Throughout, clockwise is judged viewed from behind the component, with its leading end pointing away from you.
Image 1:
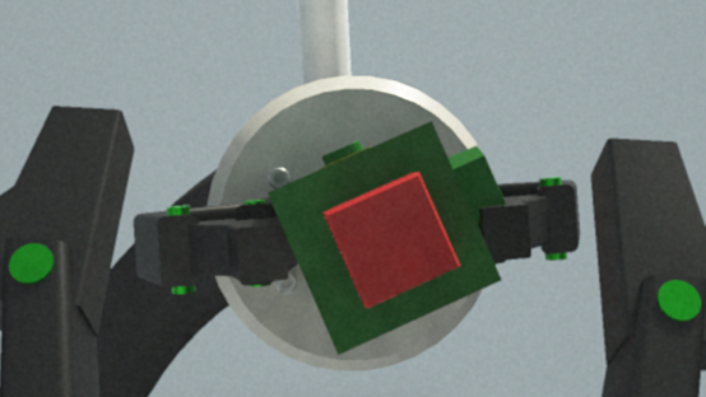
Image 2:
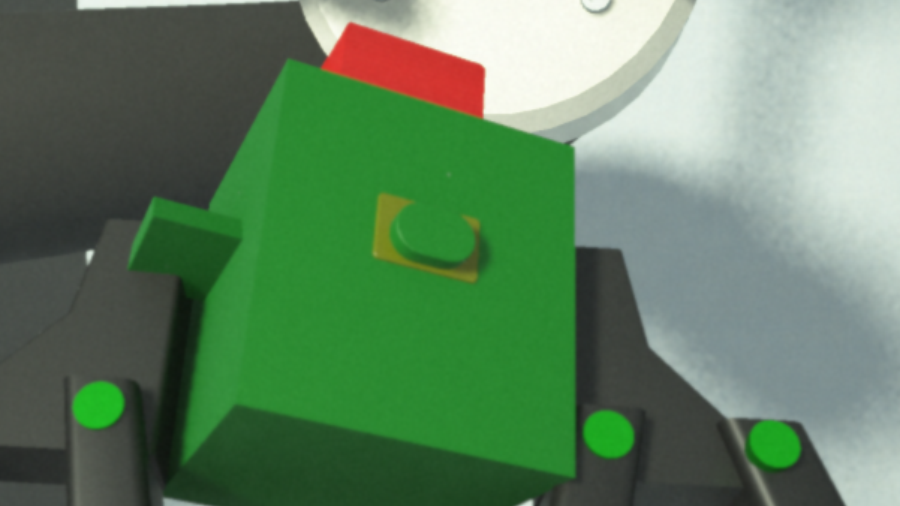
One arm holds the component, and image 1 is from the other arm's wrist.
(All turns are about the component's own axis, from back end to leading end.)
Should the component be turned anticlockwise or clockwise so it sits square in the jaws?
anticlockwise

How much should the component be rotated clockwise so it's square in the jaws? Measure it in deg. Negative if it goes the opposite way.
-19
